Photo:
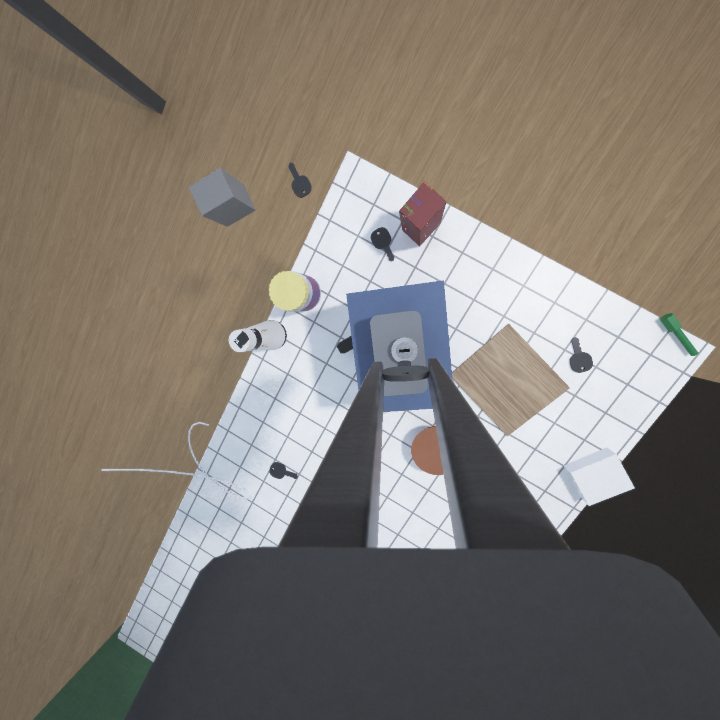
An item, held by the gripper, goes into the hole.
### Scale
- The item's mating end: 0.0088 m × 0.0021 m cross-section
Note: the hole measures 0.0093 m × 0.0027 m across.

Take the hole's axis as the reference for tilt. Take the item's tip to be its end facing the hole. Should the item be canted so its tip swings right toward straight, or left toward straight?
Right
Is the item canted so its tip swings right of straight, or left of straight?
Left
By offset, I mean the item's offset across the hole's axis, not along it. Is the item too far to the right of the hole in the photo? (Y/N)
Y
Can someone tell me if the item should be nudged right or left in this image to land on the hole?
It should be nudged left.
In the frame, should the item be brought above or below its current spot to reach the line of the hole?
Below
